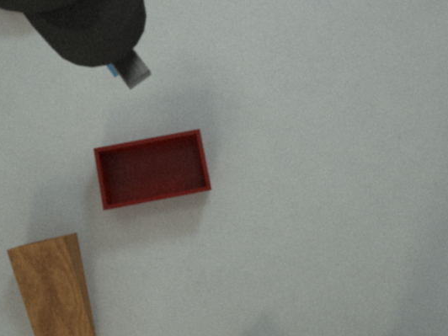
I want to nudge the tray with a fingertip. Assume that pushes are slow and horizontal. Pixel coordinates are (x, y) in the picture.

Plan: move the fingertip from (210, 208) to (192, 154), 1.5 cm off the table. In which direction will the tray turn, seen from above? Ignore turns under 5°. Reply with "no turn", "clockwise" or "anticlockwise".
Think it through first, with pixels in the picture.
In the picture, it goes mostly up.
The center of mass is at (153, 170).
The push's line passes right of the center of mass.
Pushing up, right of the center of mass, turns it counterclockwise.
Answer: anticlockwise
